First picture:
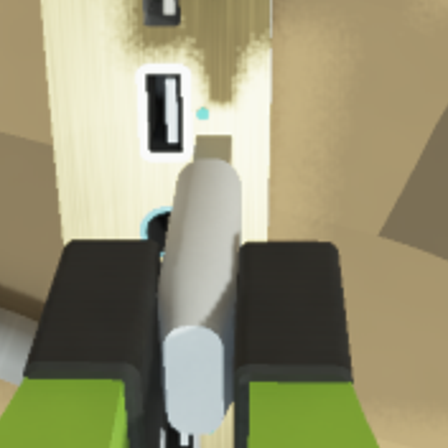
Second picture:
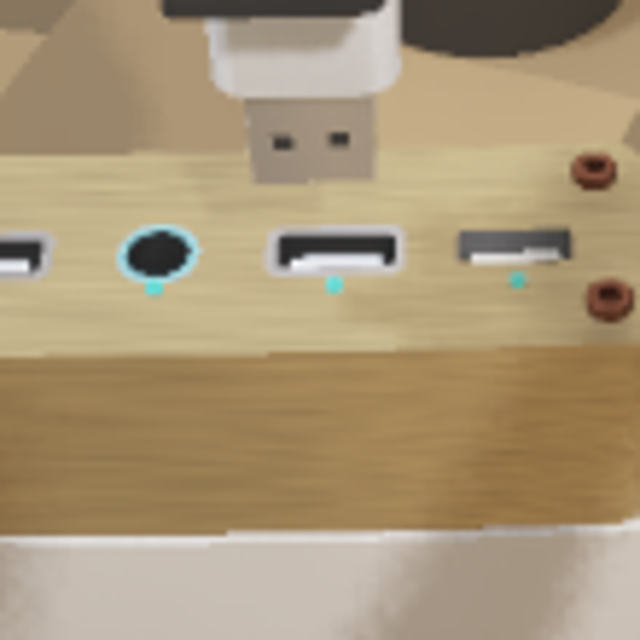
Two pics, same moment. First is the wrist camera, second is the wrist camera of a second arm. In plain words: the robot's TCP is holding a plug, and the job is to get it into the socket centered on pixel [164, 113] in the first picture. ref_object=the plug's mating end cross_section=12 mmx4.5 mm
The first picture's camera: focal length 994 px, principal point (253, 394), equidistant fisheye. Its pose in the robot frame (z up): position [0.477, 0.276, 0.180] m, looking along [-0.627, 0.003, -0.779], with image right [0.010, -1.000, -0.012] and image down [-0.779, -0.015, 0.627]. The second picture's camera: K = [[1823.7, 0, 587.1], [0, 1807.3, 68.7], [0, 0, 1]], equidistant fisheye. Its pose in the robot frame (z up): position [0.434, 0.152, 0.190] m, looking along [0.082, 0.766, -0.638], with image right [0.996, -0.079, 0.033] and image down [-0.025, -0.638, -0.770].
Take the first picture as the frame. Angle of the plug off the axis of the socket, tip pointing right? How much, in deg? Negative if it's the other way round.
0
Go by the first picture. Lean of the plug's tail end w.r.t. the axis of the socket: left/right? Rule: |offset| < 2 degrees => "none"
none
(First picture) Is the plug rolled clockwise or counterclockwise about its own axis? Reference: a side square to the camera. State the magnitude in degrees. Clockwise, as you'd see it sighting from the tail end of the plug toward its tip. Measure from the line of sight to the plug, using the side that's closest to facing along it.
6 degrees counterclockwise
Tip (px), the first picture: (214, 178)
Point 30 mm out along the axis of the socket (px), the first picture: (141, 214)
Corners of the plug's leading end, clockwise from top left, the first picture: (195, 134), (232, 134), (232, 221), (197, 220)
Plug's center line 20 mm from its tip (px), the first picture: (206, 262)
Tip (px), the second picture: (315, 168)
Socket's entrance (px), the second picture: (335, 250)
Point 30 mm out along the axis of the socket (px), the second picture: (317, 32)
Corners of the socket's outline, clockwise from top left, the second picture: (278, 235), (394, 232), (394, 266), (275, 268)
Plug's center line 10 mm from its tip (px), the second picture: (308, 90)
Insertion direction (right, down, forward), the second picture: [-0.03, 0.77, 0.64]
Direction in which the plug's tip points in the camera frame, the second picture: [-0.03, 0.77, 0.64]
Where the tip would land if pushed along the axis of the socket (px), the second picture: (328, 303)
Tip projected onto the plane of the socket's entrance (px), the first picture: (220, 118)
